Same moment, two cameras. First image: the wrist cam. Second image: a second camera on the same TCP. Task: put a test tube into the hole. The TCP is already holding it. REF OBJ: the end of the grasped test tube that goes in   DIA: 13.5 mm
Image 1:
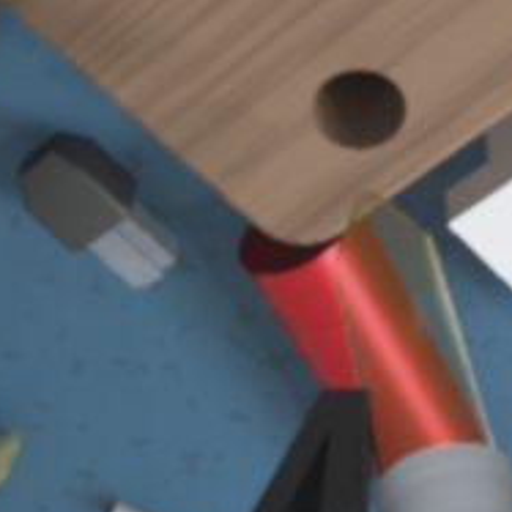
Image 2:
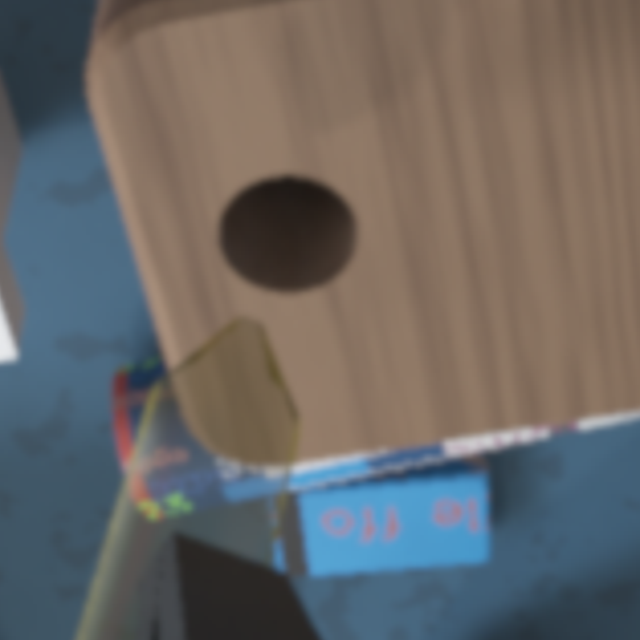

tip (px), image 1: [368, 200]
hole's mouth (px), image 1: [359, 110]
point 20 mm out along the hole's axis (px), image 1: [359, 188]
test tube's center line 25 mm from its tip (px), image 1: [402, 329]
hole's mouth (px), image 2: [288, 235]
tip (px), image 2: [247, 330]
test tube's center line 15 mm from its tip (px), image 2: [218, 441]
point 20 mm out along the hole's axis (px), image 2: [288, 351]
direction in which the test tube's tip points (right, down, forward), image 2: [0.20, -0.69, 0.69]
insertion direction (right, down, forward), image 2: [0.06, -0.63, 0.78]
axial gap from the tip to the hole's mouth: 18 mm
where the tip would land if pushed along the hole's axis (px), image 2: [249, 228]
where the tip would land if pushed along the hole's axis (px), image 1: [367, 131]

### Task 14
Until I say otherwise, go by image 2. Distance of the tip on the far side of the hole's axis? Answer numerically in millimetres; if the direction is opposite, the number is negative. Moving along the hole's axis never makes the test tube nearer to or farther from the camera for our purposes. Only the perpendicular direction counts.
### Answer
-1

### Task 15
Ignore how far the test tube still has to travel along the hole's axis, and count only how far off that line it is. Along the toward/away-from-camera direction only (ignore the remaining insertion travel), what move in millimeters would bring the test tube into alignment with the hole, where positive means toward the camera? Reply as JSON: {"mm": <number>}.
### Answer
{"mm": -1}

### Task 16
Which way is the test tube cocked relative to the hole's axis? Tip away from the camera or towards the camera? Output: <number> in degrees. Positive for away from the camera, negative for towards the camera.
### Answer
-5.6

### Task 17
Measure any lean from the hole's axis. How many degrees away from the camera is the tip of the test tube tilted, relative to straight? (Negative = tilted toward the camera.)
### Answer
-5.6°

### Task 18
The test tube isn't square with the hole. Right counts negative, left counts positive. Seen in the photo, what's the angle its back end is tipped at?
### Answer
8.6°

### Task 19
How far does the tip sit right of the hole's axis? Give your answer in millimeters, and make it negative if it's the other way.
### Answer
-4
